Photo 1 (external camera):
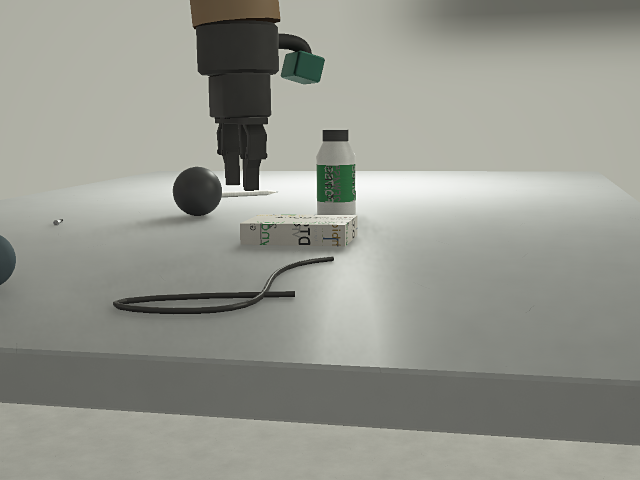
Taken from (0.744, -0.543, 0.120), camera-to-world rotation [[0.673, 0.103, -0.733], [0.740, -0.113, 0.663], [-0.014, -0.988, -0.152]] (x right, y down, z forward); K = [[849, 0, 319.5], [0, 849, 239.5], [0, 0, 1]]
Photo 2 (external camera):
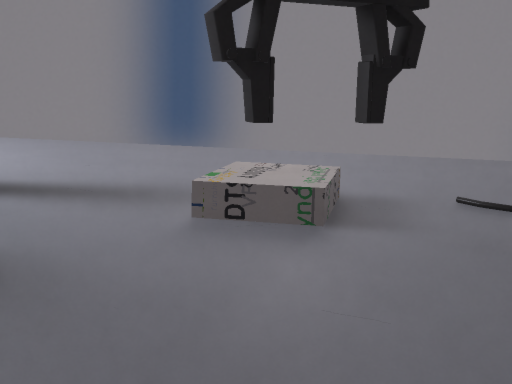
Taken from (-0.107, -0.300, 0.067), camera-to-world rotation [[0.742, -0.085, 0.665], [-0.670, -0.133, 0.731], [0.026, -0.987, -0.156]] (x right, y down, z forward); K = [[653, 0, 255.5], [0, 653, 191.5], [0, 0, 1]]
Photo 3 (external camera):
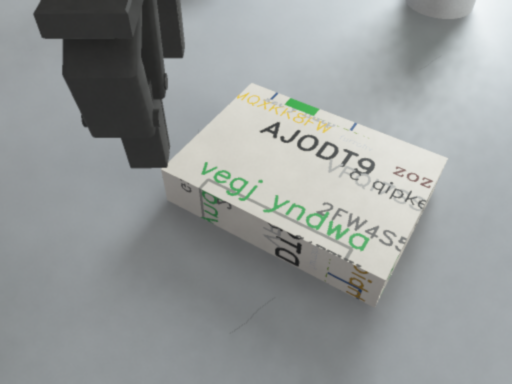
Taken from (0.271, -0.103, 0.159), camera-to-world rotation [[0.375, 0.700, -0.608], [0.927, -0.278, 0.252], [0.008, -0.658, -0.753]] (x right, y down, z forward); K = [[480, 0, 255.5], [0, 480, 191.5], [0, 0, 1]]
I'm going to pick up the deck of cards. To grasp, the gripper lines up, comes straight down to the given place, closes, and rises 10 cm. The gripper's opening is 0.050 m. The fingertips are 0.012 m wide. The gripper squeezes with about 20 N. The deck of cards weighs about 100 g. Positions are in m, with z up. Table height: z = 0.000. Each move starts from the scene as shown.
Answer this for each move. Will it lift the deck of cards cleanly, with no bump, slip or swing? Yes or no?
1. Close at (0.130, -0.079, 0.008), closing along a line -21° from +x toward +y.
No
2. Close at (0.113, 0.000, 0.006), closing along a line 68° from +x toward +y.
No
